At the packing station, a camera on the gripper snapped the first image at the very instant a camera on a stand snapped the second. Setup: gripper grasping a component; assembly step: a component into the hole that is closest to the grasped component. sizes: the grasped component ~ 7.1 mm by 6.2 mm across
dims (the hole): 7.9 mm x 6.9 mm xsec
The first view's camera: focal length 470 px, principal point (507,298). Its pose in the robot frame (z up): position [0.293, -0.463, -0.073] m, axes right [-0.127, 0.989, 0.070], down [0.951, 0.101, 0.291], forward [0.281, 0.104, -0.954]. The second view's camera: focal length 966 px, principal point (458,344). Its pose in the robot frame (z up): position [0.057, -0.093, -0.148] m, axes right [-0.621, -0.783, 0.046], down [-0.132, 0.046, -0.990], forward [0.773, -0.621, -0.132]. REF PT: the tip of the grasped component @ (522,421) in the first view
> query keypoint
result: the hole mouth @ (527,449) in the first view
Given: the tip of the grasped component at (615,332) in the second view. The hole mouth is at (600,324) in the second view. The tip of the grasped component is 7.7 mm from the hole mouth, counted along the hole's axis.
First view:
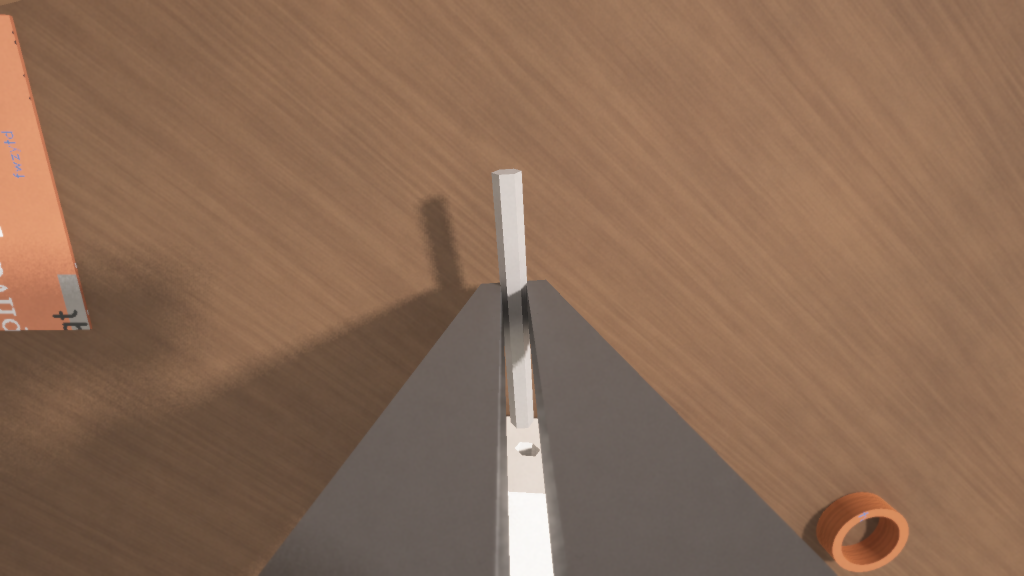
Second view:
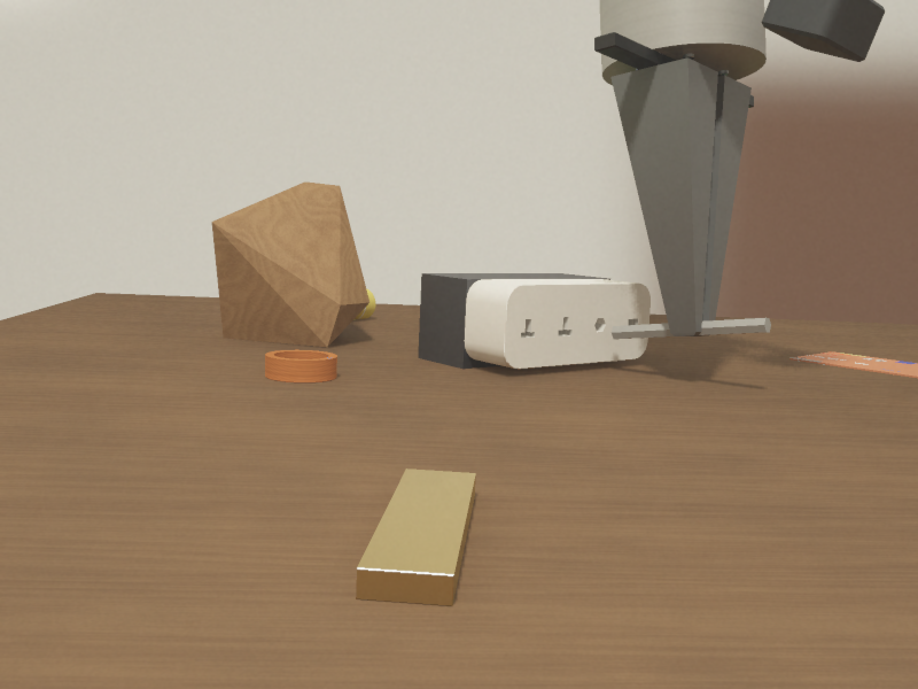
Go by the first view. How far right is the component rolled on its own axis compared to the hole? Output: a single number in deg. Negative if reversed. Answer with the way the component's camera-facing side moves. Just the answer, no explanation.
-3
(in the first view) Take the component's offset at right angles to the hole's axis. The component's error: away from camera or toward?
Away from the camera.
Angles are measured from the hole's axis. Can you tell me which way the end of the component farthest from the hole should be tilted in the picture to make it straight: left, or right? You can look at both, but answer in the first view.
Right
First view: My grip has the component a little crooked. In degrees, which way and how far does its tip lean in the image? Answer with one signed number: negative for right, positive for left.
-9°
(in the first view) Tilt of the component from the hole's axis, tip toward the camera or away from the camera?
away
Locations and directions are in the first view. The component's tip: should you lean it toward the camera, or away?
toward
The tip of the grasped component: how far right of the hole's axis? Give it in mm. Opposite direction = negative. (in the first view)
-2.9
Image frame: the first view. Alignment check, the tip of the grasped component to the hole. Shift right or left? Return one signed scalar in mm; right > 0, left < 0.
2.9
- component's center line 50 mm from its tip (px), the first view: (512,271)
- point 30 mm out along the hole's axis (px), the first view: (541,359)
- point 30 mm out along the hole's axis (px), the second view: (648,332)
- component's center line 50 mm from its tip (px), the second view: (712,327)
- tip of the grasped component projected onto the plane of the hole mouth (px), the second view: (603,330)
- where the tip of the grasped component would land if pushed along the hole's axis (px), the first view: (518,443)
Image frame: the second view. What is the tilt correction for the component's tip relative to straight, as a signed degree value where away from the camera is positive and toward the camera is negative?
+10°
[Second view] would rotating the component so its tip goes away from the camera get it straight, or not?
yes
